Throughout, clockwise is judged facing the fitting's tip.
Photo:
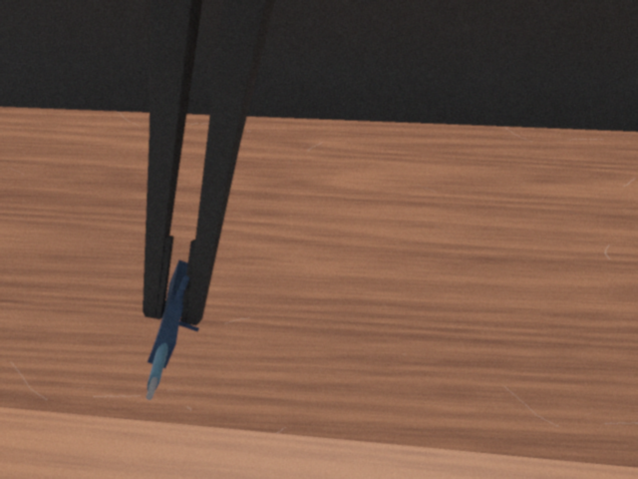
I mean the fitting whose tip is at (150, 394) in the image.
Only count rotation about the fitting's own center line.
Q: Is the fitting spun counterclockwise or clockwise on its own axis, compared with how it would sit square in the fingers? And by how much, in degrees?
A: 18° clockwise
